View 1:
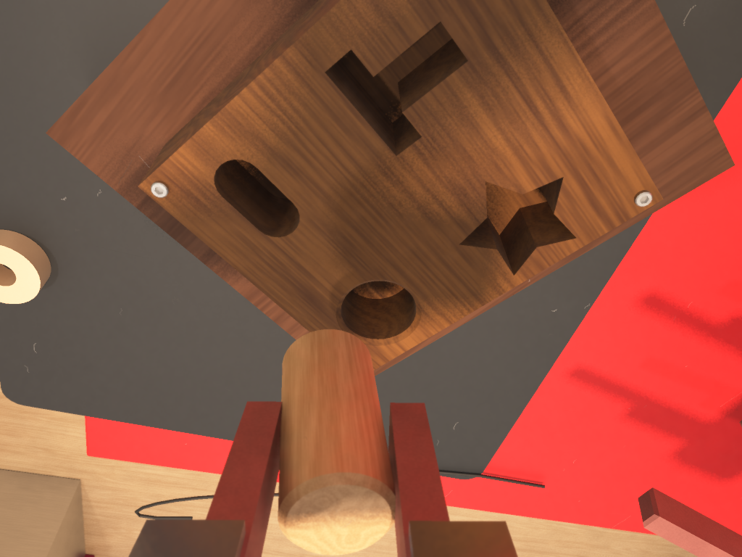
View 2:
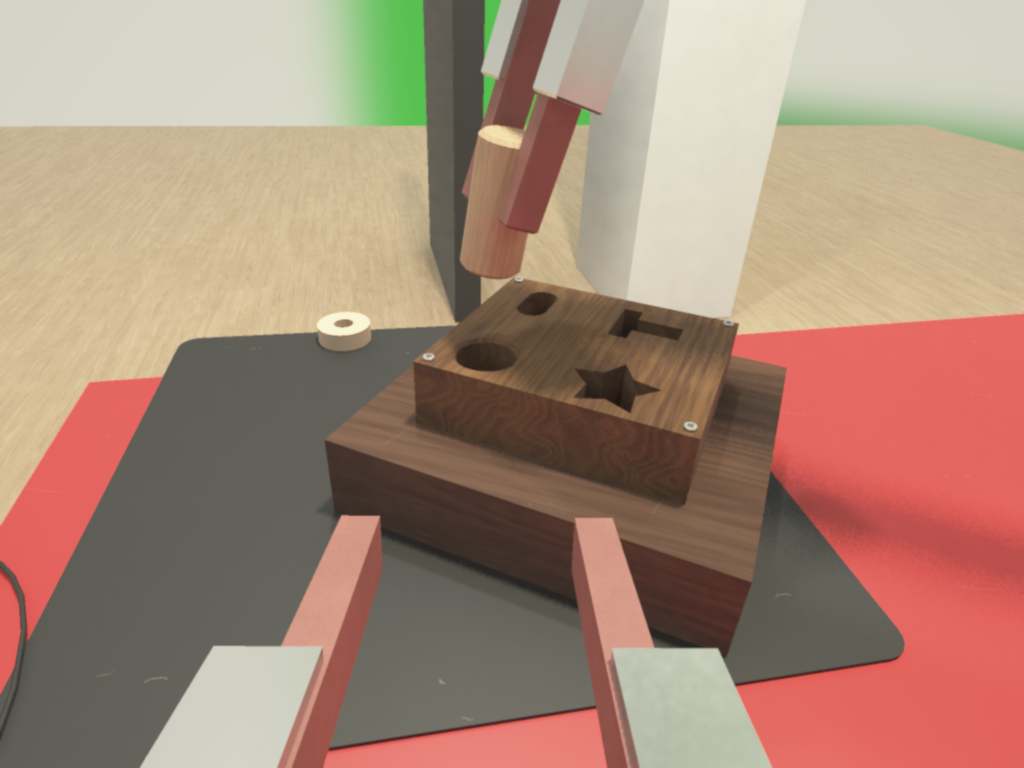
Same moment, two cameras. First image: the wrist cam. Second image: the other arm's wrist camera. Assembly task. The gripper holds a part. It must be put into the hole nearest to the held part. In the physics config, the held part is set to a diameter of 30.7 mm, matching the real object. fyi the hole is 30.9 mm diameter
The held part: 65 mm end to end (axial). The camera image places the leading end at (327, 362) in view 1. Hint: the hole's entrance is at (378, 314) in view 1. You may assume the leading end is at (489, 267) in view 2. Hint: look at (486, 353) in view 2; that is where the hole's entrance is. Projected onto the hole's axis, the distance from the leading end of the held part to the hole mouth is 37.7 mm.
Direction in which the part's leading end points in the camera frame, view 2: [-0.18, 0.82, 0.55]
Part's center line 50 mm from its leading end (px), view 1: (335, 475)
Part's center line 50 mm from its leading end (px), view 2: (507, 167)
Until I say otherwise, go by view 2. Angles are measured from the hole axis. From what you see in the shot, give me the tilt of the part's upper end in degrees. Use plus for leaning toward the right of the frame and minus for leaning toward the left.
8°
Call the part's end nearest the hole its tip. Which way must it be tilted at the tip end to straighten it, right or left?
right
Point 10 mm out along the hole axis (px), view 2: (486, 336)
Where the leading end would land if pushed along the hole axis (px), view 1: (331, 295)
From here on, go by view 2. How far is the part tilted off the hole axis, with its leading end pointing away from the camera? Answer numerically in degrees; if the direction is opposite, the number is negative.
2
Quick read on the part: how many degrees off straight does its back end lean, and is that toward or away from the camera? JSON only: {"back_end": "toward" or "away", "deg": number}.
{"back_end": "toward", "deg": 2}
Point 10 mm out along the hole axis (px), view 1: (379, 330)
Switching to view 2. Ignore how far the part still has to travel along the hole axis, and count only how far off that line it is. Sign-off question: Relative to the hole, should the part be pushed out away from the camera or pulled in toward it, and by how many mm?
In toward the camera, 21.3 mm
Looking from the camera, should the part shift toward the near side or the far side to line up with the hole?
Near side
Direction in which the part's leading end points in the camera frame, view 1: [-0.11, -0.50, 0.86]
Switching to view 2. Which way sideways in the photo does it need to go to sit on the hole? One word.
left
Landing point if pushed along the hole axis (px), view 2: (488, 334)
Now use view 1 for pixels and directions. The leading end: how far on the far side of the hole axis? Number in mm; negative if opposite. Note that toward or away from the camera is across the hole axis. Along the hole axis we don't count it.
-9.5
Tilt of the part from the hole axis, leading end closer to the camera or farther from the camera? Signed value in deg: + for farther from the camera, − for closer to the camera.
6
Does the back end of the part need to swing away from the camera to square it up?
Yes
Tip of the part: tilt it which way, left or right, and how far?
5° to the right
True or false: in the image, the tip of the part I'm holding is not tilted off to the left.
False
